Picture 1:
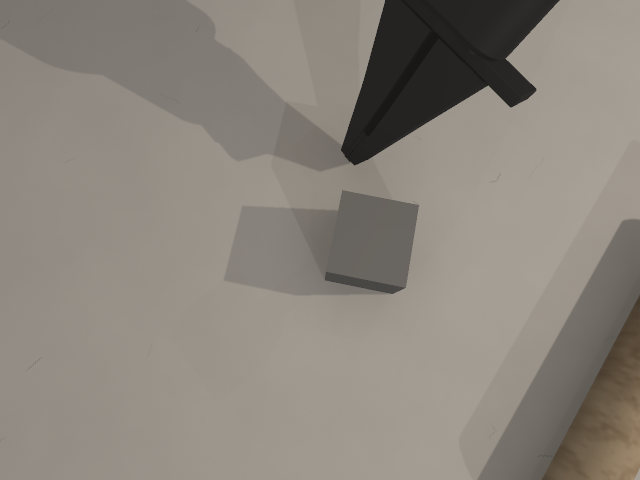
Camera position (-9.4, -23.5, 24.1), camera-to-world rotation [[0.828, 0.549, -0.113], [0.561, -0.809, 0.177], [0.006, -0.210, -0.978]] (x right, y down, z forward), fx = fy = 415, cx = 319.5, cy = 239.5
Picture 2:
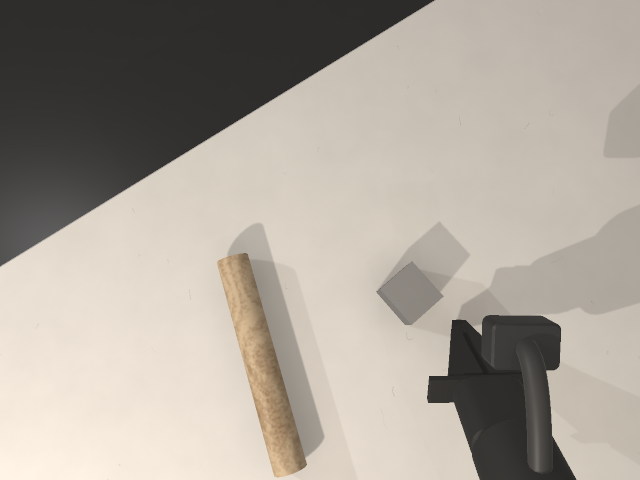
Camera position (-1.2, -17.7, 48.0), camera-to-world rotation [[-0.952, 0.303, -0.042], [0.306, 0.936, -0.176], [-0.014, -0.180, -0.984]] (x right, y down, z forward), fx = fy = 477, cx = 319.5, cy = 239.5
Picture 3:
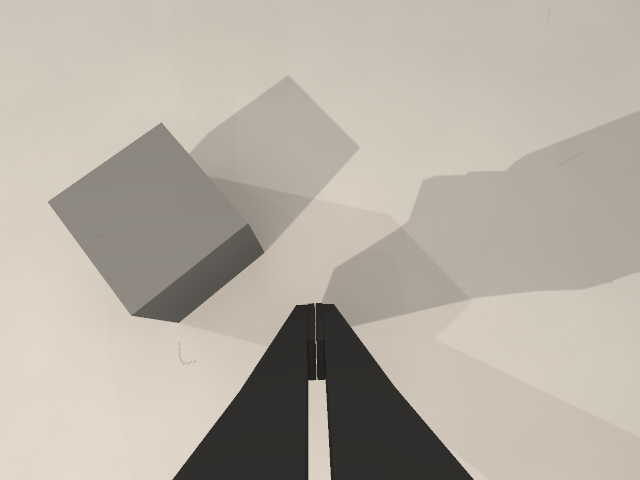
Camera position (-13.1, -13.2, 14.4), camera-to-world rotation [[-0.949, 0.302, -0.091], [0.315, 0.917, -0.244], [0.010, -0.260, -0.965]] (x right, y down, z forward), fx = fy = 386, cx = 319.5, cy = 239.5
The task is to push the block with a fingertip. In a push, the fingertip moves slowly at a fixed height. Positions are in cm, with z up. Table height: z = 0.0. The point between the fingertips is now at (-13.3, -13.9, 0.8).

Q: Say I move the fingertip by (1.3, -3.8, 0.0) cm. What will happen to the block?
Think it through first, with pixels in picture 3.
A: The push goes from (315, 321) to (248, 233).
In picture 3, it goes mostly up.
The center of mass is at (170, 230). Projected to the push's height, it's at (181, 238).
The push's line passes right of the center of mass.
Pushing up, right of the center of mass, turns it counterclockwise.
Answer: It slides, and turns counterclockwise by about 20° (seen from above).
